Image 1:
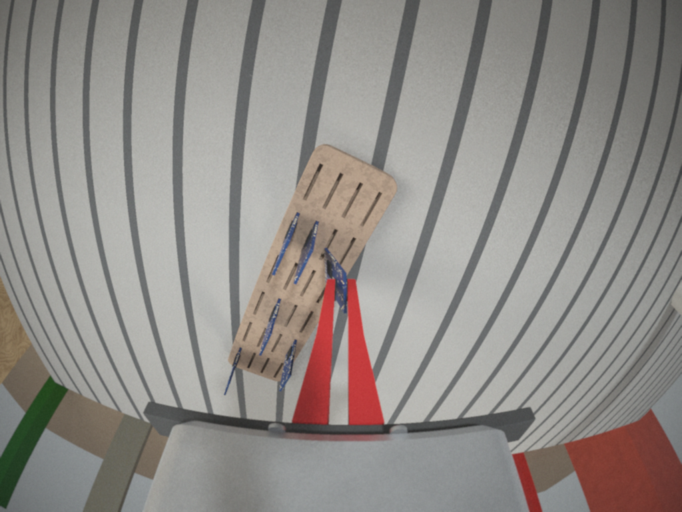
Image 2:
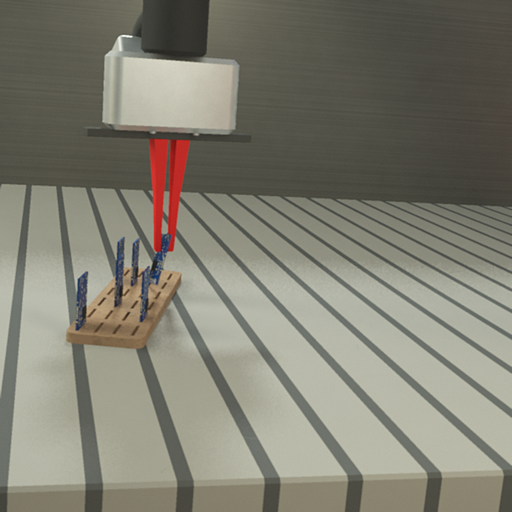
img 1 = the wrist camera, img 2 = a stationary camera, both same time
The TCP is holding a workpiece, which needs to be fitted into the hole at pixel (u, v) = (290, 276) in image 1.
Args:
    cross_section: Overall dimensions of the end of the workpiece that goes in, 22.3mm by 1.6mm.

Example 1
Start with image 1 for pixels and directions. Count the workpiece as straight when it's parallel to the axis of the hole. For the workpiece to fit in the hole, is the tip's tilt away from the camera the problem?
Yes
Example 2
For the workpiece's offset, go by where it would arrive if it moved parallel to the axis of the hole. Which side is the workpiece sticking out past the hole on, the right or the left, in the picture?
right
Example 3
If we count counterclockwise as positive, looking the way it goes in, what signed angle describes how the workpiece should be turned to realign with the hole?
-26°
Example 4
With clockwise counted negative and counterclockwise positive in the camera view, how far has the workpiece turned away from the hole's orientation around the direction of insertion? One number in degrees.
+26°
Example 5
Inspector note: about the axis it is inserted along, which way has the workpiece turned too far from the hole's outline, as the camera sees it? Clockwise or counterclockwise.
counterclockwise
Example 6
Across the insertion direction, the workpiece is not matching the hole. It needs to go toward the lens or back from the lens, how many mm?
Back from the lens, 16 mm.
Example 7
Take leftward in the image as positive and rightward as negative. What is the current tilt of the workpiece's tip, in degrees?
14°
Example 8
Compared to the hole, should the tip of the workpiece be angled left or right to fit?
Right.
